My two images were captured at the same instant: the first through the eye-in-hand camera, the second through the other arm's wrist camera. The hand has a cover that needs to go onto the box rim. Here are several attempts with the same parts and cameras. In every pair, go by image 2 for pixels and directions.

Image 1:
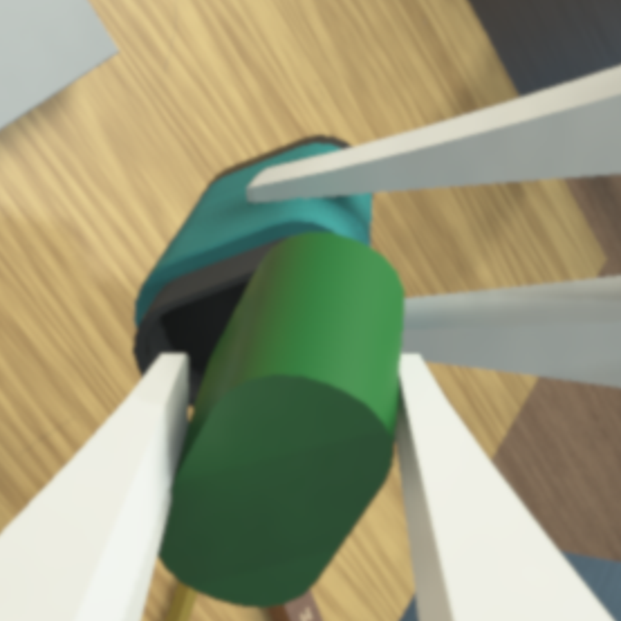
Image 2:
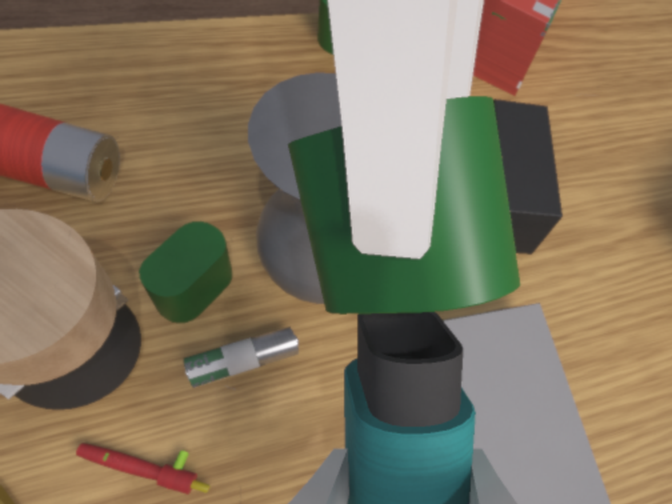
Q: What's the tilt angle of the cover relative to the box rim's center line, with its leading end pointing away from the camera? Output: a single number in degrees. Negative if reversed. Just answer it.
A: -6.0
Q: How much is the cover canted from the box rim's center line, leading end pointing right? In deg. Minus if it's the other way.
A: 12.2
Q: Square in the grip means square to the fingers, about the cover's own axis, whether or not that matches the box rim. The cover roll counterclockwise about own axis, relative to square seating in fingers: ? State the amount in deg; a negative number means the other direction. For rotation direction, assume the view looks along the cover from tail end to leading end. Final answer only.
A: -24.5
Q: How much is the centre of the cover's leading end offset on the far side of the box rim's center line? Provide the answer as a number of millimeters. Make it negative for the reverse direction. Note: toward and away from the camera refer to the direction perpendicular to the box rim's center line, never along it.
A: -12.1
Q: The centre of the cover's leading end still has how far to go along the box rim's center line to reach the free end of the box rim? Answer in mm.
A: 11.2 mm

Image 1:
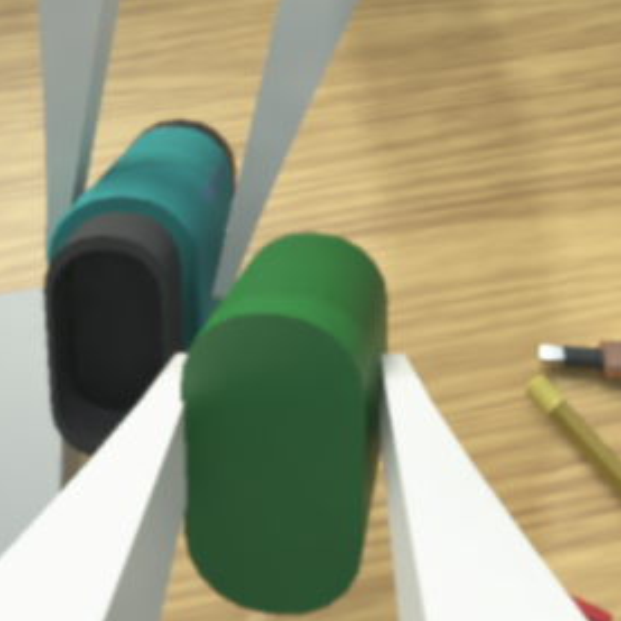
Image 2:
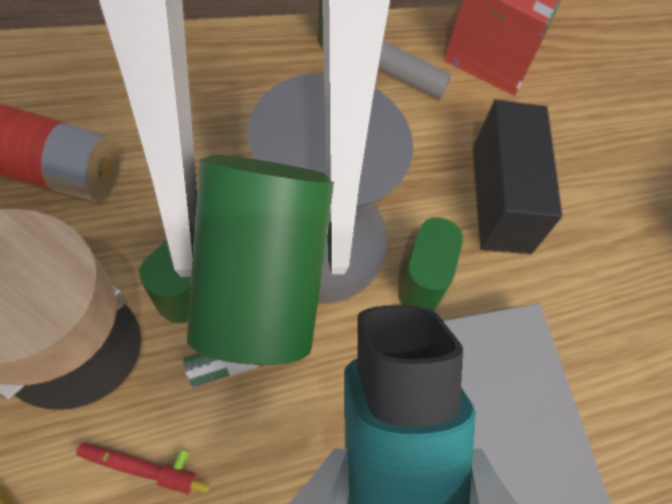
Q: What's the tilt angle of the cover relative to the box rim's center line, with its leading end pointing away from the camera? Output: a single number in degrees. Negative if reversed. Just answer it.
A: -1.5
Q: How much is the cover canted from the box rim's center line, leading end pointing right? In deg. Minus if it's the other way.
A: -8.9
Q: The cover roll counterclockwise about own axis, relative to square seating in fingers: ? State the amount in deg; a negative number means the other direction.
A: 0.1
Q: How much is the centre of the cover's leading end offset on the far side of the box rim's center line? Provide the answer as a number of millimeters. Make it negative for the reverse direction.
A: -1.9
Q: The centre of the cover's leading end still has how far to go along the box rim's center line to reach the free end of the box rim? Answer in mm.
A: 2.1 mm

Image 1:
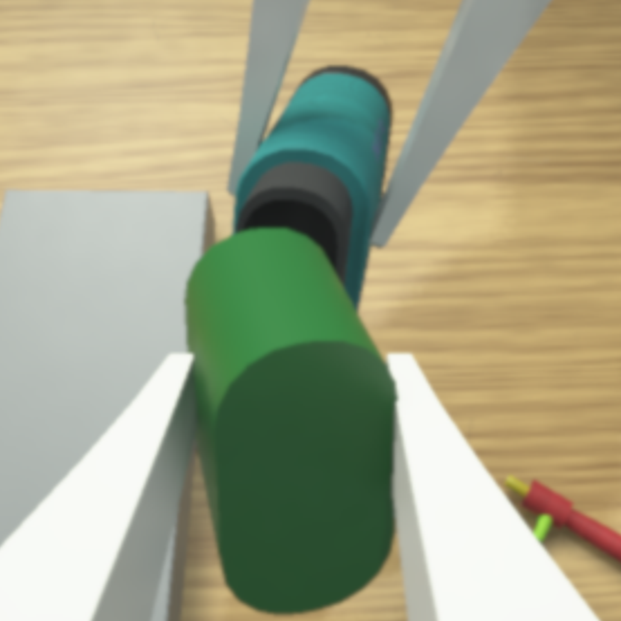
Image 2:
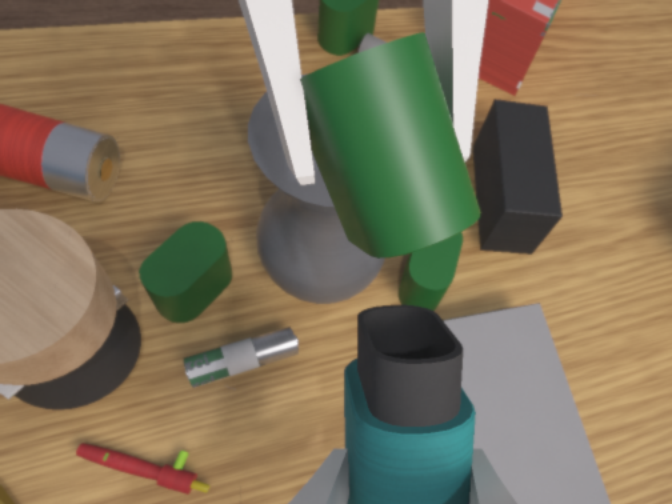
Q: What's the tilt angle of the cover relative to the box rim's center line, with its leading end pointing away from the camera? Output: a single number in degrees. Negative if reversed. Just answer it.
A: 3.8
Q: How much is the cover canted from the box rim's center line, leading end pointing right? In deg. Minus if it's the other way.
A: 21.0
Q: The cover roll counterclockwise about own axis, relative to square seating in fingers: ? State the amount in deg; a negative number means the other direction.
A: 0.2
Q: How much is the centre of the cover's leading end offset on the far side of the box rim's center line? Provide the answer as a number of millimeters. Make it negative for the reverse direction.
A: 0.0
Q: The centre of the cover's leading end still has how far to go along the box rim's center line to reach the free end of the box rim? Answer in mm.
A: 22.7 mm
